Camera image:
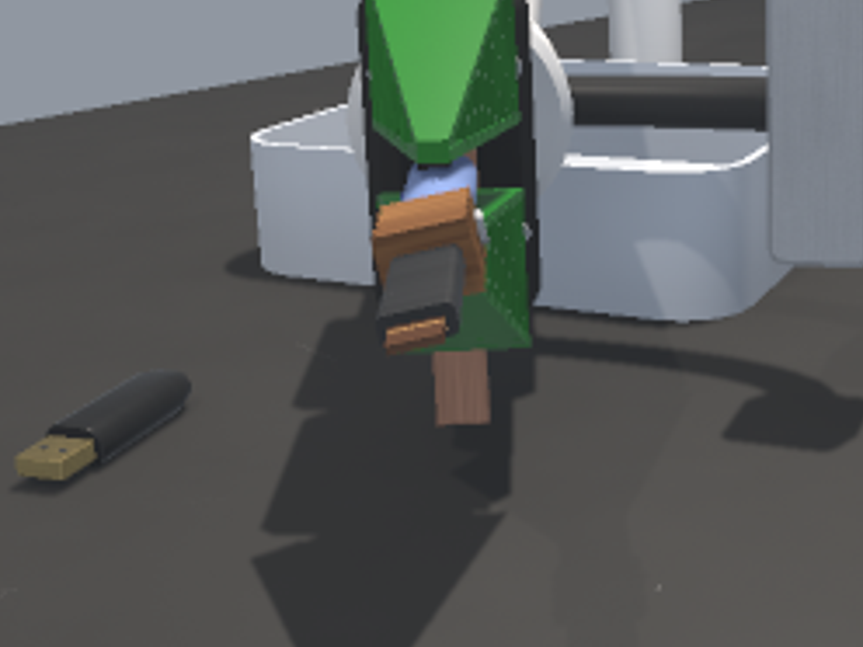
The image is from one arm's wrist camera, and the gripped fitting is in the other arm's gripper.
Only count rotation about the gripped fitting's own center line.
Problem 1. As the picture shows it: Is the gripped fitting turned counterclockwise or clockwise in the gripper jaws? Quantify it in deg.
counterclockwise, 11°
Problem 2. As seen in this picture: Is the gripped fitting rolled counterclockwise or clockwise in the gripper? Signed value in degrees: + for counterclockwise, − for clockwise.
11
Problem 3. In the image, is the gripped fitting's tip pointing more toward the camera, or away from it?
toward
